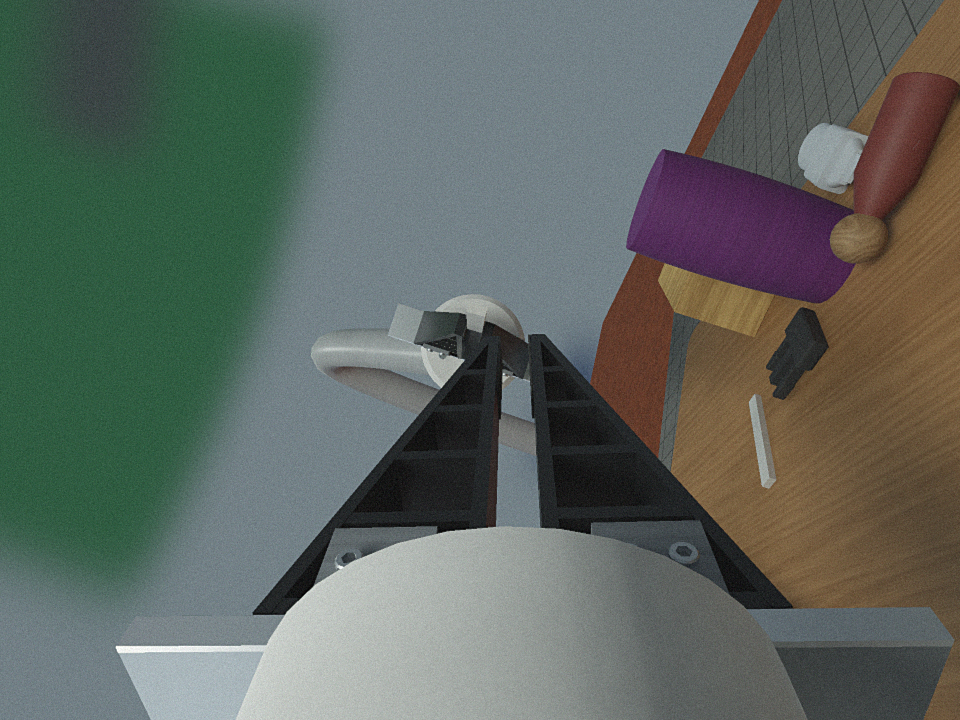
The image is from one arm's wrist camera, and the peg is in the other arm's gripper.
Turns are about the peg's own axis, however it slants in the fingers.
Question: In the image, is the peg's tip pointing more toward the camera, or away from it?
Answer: Toward
